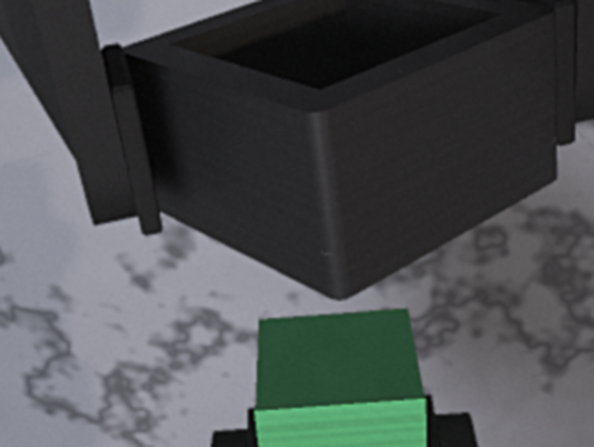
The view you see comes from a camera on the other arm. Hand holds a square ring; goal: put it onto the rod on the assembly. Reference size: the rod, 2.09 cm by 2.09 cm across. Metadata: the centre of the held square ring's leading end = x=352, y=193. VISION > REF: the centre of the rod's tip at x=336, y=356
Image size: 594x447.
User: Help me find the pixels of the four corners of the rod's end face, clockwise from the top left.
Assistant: x=258, y=318, x=407, y=307, x=425, y=398, x=254, y=411
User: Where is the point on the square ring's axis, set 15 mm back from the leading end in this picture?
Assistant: x=338, y=75
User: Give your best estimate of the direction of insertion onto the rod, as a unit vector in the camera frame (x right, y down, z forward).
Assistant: [0.06, 0.88, 0.47]
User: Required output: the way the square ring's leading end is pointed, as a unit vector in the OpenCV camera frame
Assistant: [0.11, 0.88, 0.47]
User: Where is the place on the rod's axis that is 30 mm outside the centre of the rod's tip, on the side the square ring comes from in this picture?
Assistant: x=321, y=144
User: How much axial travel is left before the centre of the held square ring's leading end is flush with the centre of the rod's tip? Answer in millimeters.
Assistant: 23 mm
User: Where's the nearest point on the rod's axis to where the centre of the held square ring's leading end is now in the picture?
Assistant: x=324, y=195
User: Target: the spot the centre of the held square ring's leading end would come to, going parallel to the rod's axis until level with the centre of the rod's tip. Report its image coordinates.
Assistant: x=361, y=354
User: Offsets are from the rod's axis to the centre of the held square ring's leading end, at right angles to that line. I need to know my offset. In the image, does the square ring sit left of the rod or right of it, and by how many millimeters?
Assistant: Right of it, 3 mm
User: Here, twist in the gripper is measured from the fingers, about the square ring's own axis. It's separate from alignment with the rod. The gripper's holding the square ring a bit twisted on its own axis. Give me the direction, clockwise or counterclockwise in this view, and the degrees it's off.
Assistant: Counterclockwise, 27°
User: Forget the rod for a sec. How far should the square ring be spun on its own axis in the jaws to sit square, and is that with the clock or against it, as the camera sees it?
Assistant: 27 degrees with the clock
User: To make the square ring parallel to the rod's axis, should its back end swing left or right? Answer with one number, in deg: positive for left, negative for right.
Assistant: -3
